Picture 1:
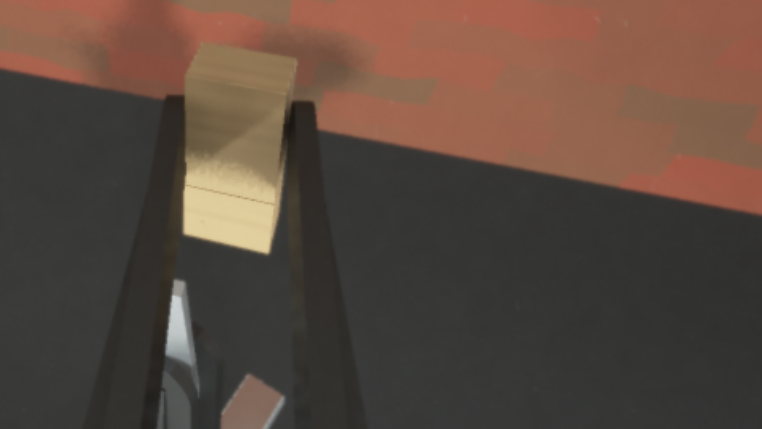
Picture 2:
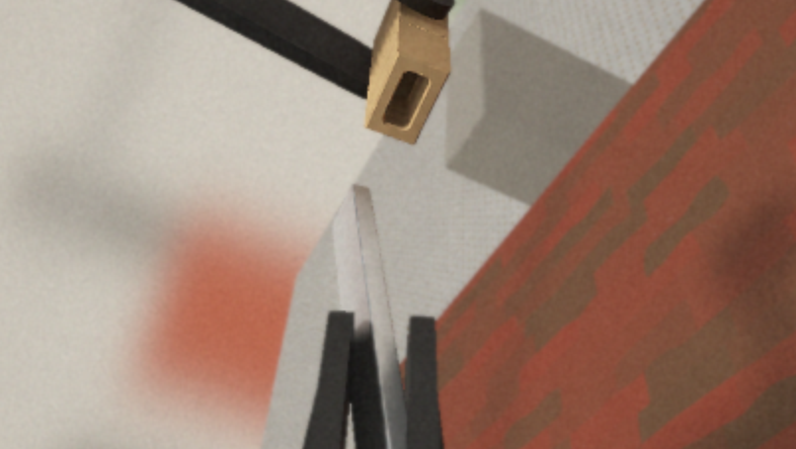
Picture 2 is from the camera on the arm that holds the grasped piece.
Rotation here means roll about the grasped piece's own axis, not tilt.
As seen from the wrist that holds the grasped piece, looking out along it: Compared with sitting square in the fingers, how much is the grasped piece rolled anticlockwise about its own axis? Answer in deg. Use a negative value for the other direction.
-20

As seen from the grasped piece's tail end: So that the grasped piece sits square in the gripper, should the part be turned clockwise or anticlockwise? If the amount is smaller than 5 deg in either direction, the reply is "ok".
anticlockwise

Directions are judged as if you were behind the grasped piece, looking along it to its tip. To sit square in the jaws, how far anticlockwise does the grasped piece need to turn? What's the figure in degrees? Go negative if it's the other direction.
20
